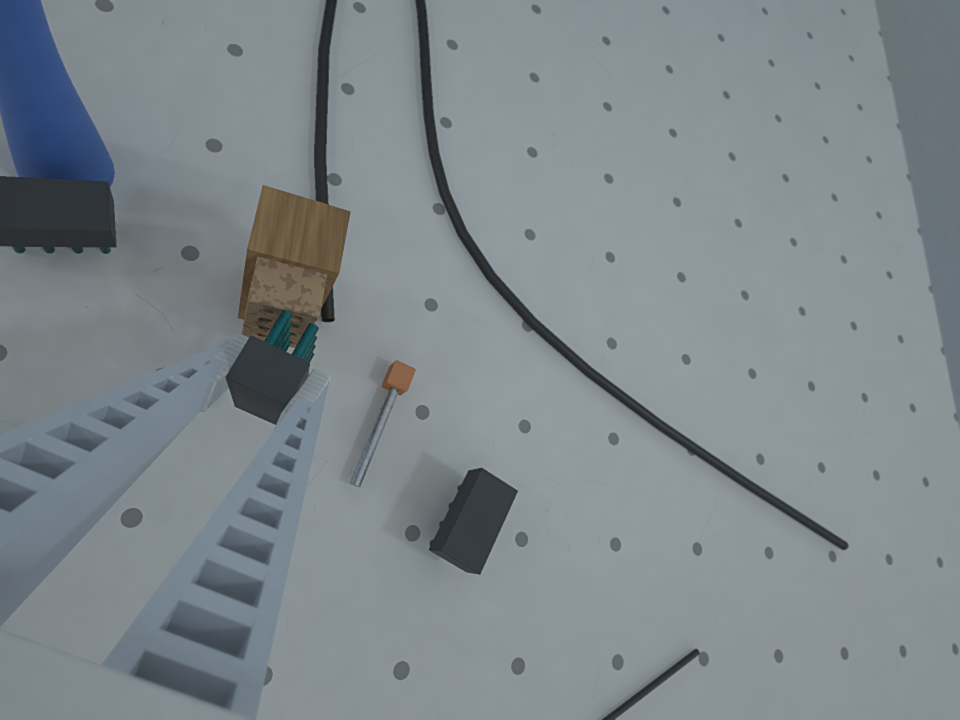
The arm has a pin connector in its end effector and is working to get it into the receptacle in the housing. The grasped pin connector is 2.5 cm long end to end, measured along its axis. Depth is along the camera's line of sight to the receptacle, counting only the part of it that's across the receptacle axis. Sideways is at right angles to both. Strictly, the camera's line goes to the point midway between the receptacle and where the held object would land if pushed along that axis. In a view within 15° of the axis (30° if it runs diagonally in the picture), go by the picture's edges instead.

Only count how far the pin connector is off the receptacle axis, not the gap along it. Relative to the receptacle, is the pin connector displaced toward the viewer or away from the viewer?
Toward the viewer

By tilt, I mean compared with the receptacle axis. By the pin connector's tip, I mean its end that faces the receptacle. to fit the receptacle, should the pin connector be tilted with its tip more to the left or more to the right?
left

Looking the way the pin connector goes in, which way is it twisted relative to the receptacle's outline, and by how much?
Counterclockwise, 6°

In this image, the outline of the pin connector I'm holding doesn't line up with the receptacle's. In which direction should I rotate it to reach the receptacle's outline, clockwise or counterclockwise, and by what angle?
Clockwise, 6°.

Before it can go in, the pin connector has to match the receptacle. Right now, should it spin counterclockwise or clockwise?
clockwise

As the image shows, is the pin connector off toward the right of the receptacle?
Yes

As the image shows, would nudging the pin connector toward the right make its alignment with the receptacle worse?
Yes

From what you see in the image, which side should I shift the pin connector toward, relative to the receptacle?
The left
